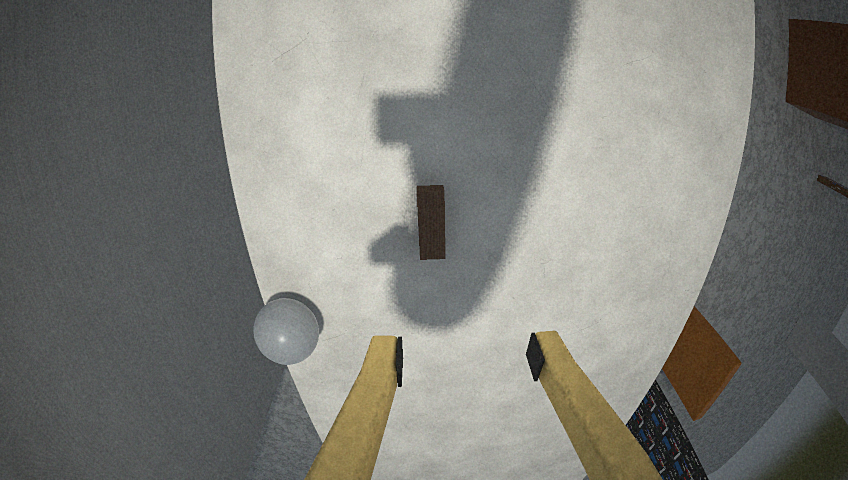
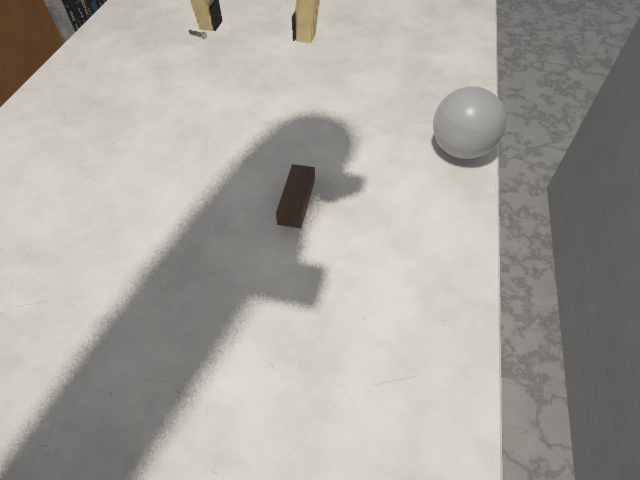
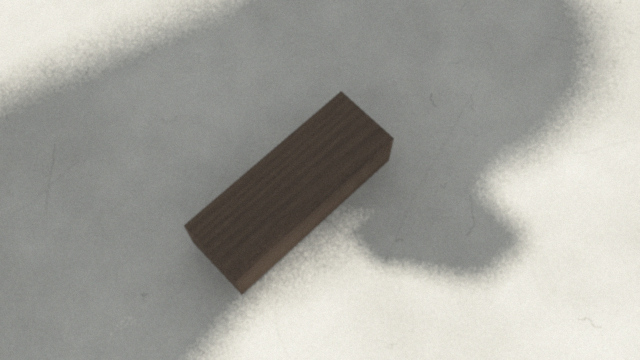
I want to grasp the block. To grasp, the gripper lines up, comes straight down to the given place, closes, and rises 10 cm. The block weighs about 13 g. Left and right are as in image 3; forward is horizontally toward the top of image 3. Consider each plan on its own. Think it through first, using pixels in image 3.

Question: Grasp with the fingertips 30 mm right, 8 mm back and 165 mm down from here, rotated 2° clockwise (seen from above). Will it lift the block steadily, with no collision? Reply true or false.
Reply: Open fingertips: [253, 190] and [359, 317]
Their height above the table: 14 mm
Way in: a finger hits the block at [236, 199].
Answer: false

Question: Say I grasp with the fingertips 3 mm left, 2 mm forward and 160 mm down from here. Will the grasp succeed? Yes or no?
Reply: Open fingertips: [133, 155] and [237, 275]
Their height above the table: 18 mm
Way in: clear.
Between the pads: nothing. They close 2 mm short of it.
Answer: No

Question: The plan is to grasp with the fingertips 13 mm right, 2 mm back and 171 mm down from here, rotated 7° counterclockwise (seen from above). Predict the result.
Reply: Open fingertips: [188, 187] and [305, 291]
Their height above the table: 7 mm
Way in: clear.
The fingers overlap it by 9 mm from their tips.
Width at the pads: 22 mm
Once gripped, the pads press on it head-on.
Weight: about 13 g
Center of mass: [292, 191], 19 mm horizontally from the middle of where it's gripped
The pads can hold that.
Answer: It's held firmly, and lifts cleanly.

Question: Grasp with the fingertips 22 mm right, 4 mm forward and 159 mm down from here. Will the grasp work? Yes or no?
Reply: Open fingertips: [221, 148] and [331, 267]
Their height above the table: 19 mm
Way in: clear.
Between the pads: nothing. They close 3 mm short of it.
Answer: No
